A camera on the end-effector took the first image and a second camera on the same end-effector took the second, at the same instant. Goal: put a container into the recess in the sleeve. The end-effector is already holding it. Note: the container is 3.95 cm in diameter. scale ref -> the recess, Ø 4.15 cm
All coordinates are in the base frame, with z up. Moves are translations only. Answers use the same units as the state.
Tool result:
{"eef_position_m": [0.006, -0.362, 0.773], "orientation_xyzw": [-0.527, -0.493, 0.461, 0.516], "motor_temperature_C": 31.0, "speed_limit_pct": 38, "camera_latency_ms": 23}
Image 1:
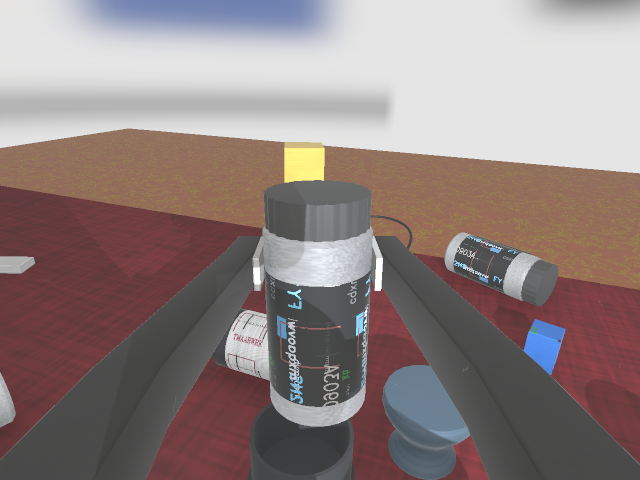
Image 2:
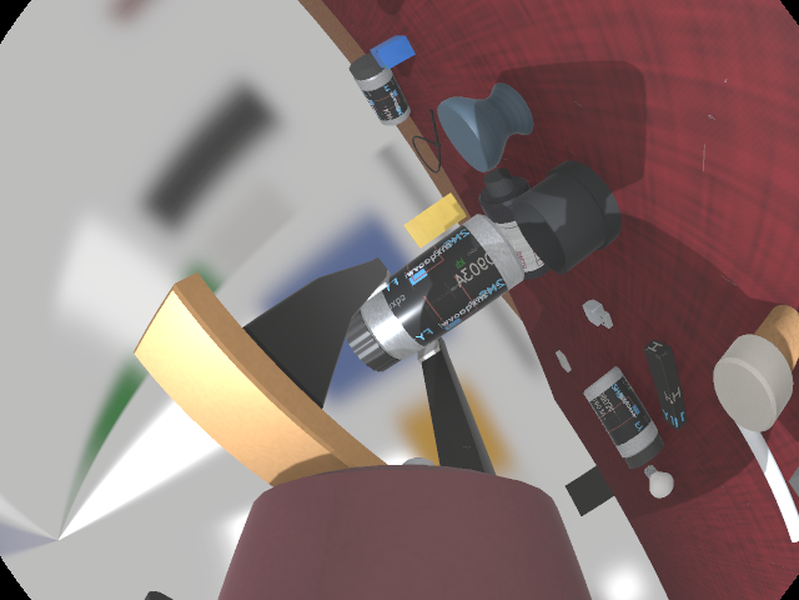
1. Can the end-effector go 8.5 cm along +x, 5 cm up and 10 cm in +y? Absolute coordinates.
[0.091, -0.262, 0.823]
